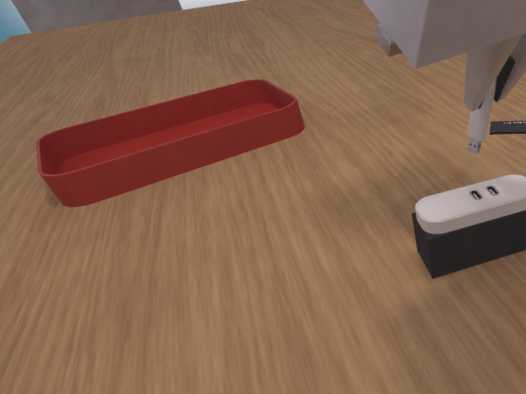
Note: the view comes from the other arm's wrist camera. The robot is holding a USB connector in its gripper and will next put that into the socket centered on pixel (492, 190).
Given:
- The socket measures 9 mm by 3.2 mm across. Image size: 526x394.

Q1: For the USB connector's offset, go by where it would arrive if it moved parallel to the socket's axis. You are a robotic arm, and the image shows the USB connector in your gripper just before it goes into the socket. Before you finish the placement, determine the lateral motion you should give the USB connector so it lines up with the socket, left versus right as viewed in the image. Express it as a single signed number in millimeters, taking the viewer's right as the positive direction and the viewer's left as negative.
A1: +10 mm

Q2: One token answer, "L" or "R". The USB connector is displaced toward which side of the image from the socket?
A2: L

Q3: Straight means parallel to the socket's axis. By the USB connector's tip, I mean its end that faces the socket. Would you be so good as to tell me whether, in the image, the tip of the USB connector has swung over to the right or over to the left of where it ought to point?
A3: It has swung 13° over to the left.

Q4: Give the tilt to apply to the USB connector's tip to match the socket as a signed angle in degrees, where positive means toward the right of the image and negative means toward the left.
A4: +13°

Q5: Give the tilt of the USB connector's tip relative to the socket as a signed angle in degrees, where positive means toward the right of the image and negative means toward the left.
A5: -13°

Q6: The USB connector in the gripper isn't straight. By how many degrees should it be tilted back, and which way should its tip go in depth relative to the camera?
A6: 13°, tip away from the camera

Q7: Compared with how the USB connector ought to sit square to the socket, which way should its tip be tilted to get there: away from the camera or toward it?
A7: Away from the camera
